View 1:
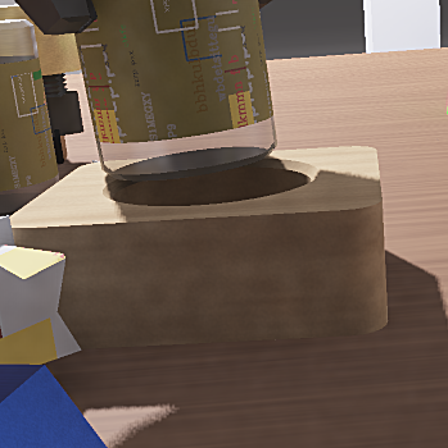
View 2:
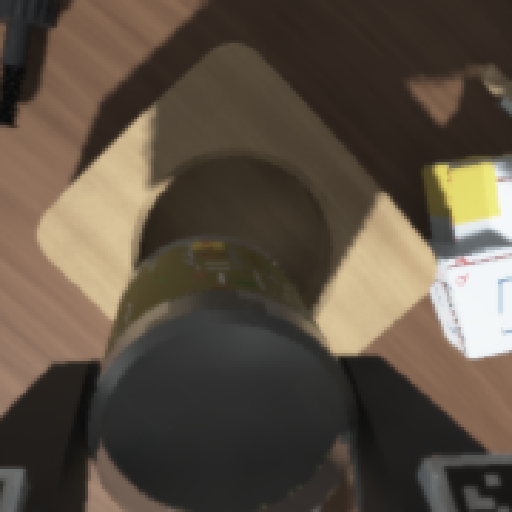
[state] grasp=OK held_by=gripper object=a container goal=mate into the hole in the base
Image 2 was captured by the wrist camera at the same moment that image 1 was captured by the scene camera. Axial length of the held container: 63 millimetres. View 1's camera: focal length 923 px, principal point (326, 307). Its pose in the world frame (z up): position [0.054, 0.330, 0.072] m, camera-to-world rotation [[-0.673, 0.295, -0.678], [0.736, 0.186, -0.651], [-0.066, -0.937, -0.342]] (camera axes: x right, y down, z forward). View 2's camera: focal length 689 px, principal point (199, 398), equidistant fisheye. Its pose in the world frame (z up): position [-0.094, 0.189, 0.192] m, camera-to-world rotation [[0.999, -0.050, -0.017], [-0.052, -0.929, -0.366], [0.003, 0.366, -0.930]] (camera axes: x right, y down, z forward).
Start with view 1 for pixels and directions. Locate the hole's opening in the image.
(211, 179)
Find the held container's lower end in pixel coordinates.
(191, 162)
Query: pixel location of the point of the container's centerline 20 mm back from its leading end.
(178, 83)
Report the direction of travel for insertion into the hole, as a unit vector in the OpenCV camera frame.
[0.07, 0.94, 0.34]
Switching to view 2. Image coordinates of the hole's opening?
(236, 254)
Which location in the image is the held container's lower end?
(208, 323)
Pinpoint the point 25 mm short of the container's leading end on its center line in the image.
(213, 359)
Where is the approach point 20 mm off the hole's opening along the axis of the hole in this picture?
(242, 270)
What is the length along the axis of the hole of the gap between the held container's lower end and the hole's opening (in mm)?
1
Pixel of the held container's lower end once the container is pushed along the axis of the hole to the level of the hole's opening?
(208, 321)
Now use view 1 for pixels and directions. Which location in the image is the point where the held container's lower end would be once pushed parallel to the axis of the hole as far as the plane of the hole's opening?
(192, 167)
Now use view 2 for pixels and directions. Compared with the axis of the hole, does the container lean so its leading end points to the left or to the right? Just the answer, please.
Left
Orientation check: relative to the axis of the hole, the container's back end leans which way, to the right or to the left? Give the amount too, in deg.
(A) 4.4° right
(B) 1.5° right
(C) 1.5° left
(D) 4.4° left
B
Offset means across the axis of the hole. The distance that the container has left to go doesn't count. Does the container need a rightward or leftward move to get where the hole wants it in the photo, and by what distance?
Rightward, 7 mm
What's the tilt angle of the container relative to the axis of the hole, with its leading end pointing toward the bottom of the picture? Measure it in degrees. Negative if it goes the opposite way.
-2.8
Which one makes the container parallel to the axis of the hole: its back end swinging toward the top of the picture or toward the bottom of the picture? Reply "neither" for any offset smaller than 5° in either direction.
neither
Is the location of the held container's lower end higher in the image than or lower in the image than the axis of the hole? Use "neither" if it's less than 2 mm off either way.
Lower
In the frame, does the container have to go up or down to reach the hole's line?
It has to go up in the frame.
